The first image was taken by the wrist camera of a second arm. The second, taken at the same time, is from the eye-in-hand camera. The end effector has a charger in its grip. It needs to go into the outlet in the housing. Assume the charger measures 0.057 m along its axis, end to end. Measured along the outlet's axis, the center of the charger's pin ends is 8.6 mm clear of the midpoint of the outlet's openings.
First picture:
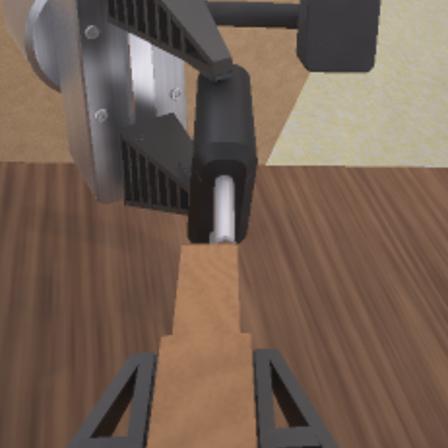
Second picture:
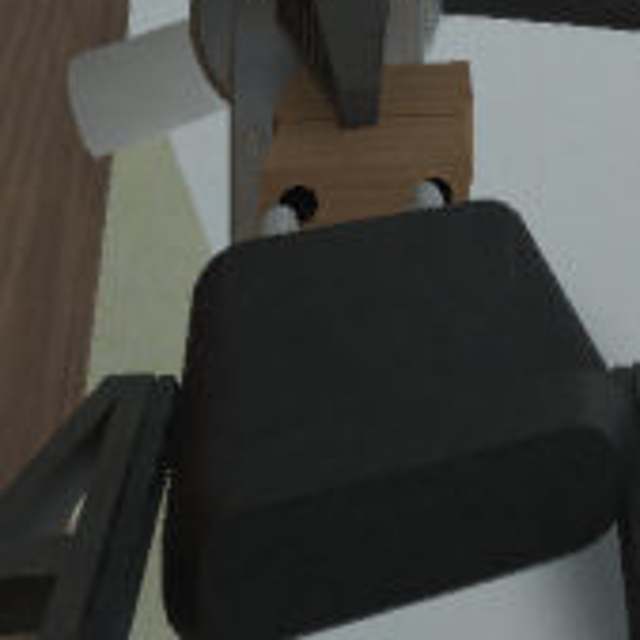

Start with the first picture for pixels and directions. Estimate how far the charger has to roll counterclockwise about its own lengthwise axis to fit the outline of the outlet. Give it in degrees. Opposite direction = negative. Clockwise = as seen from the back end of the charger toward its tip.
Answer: -2
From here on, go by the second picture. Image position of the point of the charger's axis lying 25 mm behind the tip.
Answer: [373, 309]
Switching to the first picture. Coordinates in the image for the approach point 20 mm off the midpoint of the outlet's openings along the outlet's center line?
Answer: [209, 231]
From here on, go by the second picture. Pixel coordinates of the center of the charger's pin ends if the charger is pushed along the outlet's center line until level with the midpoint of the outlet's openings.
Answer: [357, 182]
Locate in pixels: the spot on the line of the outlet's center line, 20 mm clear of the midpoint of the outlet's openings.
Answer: [355, 272]
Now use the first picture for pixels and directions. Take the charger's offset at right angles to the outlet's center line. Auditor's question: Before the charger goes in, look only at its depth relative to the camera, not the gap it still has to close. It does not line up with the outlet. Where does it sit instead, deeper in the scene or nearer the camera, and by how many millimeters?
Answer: Deeper in the scene, 1.3 mm
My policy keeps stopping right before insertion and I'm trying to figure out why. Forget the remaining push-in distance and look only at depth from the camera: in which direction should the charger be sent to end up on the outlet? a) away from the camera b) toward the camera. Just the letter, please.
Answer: b
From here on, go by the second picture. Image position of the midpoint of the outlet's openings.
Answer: [366, 201]
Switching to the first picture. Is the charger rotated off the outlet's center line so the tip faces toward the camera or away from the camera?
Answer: Away
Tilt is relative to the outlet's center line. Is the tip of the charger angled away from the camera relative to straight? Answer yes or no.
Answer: yes
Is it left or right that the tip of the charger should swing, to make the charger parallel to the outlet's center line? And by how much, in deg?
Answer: 1 deg left
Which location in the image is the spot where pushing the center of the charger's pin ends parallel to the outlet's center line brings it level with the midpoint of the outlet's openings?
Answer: [220, 308]
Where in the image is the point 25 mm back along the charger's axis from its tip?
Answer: [220, 185]
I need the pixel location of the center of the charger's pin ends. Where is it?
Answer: [221, 274]
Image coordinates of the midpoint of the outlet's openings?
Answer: [207, 304]
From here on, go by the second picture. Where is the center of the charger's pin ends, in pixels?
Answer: [352, 208]
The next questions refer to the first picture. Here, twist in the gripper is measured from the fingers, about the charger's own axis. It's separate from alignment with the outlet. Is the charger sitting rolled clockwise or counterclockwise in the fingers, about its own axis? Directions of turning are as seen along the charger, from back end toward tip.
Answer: Counterclockwise
